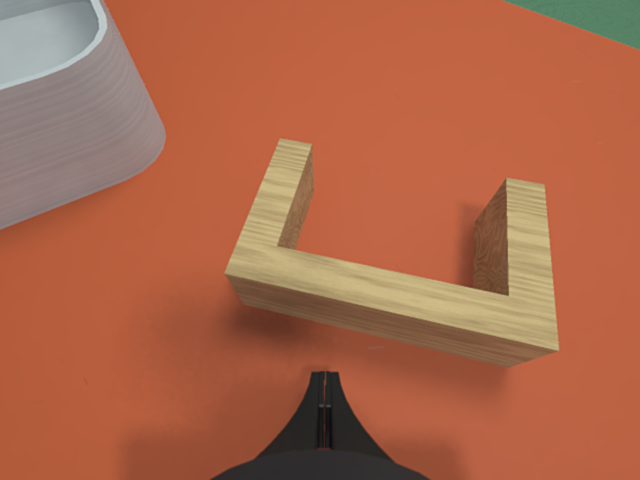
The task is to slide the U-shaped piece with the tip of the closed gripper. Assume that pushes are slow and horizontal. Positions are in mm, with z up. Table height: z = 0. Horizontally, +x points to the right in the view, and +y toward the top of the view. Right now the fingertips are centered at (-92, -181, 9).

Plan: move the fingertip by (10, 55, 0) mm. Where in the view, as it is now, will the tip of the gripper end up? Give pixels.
(345, 253)

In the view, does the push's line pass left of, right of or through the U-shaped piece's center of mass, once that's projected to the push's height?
Left of it

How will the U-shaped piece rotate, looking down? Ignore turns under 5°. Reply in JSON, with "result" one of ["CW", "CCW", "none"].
{"result": "CW"}

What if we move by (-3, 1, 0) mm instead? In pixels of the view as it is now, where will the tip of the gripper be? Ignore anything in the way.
(316, 387)

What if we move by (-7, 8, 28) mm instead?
(300, 349)
